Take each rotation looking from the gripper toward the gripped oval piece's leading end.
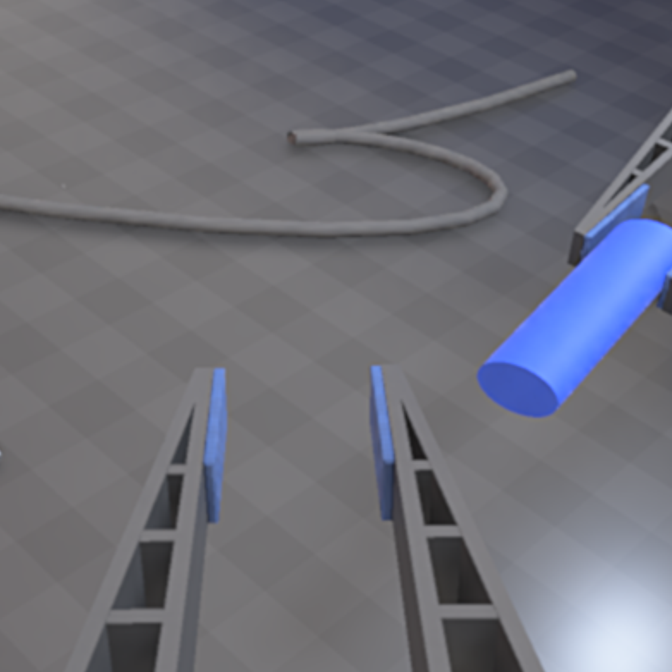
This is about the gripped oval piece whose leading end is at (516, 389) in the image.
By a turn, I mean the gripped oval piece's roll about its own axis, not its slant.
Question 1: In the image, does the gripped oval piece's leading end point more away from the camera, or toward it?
Toward
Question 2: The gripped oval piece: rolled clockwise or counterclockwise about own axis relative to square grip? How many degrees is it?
Clockwise, 16 degrees
